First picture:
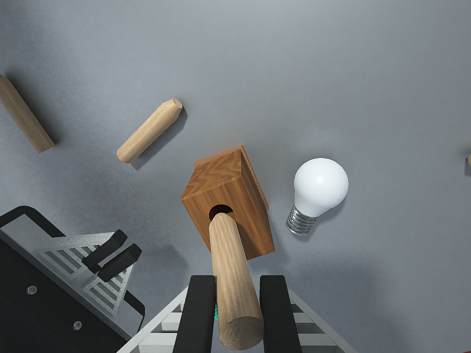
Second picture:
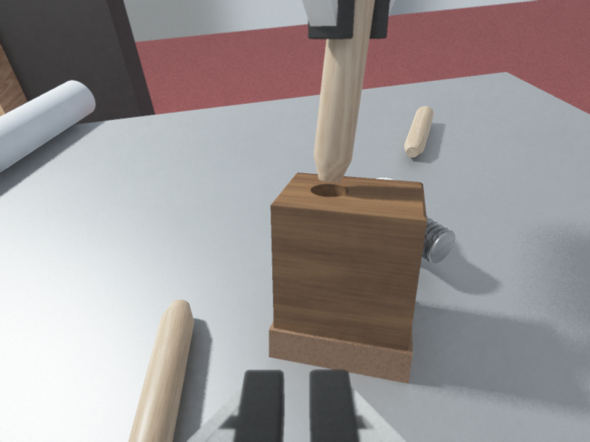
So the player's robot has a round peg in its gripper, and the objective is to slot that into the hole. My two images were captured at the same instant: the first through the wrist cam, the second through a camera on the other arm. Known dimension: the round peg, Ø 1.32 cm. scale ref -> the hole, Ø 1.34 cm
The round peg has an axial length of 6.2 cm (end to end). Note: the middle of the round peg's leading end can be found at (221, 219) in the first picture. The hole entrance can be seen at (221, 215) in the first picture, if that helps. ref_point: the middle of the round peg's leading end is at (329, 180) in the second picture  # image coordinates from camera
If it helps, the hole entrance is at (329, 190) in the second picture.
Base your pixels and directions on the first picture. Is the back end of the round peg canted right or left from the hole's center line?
Right
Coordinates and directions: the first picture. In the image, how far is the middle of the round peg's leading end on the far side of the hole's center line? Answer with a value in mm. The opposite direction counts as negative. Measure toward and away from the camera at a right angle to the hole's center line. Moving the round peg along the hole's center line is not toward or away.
0
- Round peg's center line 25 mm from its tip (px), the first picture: (227, 250)
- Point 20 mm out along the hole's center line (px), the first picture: (218, 238)
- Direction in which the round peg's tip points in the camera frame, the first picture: [-0.15, -0.35, 0.92]
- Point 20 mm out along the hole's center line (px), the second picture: (331, 133)
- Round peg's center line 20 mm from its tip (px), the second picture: (337, 121)
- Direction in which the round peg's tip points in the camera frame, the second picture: [-0.10, 0.95, 0.28]
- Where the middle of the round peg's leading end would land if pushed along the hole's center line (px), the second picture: (329, 190)
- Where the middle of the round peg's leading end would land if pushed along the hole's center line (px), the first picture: (221, 215)
